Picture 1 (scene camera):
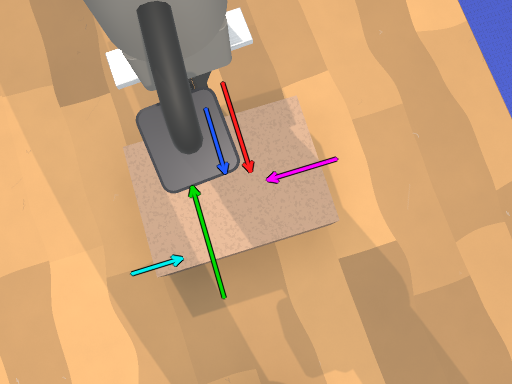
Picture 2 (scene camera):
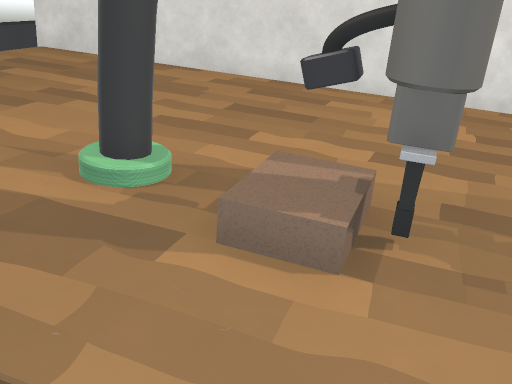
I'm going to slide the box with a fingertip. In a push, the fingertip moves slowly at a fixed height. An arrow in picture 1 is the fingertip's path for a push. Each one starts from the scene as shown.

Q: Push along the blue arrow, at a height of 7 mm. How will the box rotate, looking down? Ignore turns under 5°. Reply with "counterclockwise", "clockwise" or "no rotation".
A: no rotation

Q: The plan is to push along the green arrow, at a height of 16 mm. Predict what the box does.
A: It slides, and turns clockwise by about 30° (seen from above).

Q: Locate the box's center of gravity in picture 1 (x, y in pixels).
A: (231, 187)
